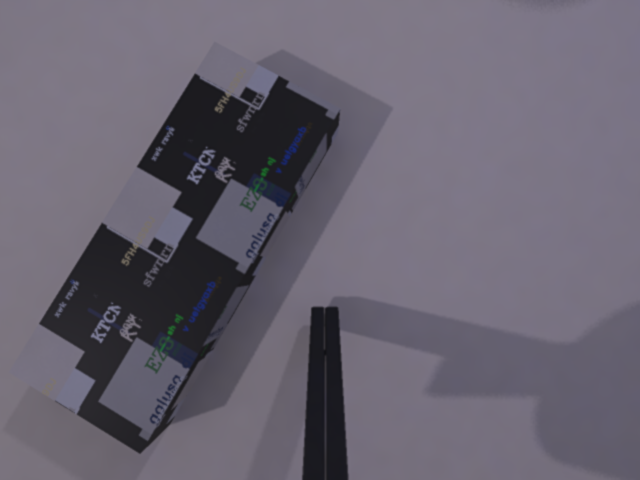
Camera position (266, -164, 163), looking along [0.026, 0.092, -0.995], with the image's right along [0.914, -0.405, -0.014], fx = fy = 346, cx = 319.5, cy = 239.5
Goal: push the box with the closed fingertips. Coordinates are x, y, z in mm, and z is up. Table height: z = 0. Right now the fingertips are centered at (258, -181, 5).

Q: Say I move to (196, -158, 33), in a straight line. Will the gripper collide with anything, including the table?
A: Yes.

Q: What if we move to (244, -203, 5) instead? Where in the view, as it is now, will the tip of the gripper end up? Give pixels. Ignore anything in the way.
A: (315, 374)

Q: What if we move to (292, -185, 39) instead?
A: (417, 300)

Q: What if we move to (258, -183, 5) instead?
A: (326, 319)

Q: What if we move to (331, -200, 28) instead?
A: (519, 292)
